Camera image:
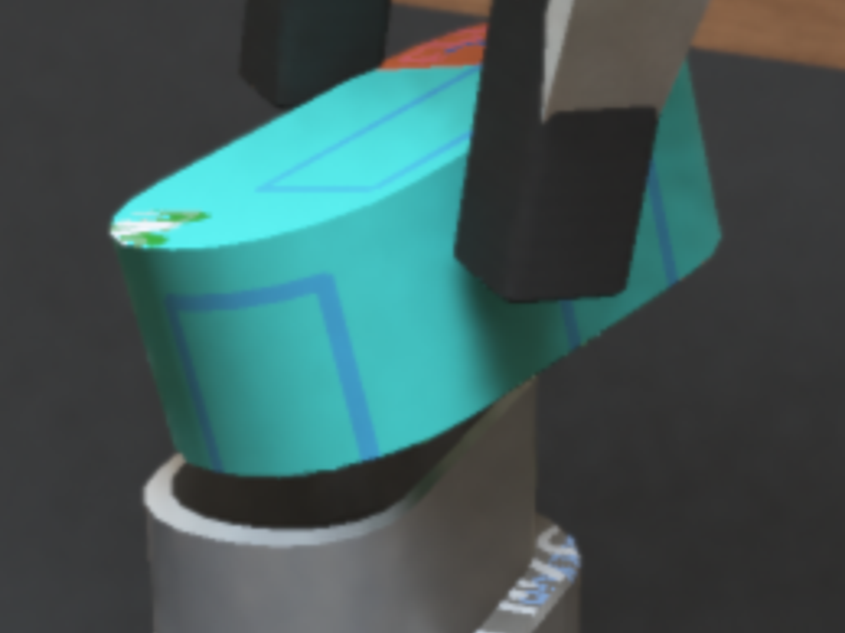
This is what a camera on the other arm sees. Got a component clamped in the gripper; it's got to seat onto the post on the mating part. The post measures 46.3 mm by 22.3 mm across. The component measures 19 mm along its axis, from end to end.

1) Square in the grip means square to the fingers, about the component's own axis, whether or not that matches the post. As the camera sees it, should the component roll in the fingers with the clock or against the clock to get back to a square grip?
with the clock
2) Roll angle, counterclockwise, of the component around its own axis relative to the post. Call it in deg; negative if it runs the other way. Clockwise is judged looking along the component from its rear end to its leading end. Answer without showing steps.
-20
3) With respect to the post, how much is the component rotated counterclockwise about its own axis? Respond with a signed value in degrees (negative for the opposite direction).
-20
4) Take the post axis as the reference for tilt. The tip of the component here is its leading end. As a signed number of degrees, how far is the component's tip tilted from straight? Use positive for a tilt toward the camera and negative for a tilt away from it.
+2°
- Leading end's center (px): (449, 336)
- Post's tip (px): (347, 427)
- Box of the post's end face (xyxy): [145, 327, 534, 545]
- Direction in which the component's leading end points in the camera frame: [0.31, 0.86, 0.40]
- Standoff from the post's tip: 7 mm
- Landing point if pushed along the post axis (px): (450, 418)
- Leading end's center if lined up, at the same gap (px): (345, 345)
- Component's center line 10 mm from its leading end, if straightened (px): (449, 220)
